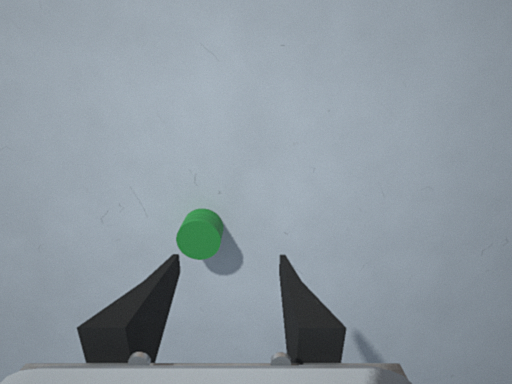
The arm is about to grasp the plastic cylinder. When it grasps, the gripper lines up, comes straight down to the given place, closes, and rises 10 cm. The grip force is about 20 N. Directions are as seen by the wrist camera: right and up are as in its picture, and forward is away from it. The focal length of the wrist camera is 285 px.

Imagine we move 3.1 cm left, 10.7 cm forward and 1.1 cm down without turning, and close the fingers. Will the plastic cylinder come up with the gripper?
Yes.

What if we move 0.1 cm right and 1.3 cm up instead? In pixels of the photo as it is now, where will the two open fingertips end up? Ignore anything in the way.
(182, 233) and (281, 234)

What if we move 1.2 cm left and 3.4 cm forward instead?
(174, 247) and (253, 248)

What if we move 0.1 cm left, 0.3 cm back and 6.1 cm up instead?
(175, 122) and (277, 122)

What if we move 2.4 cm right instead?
(233, 262) and (332, 263)

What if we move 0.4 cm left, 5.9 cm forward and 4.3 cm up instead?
(198, 173) and (266, 174)

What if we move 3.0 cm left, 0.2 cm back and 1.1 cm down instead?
(108, 289) and (210, 289)

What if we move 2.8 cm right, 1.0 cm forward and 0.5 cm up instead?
(243, 247) and (335, 247)

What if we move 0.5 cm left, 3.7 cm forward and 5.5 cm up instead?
(188, 149) and (265, 150)
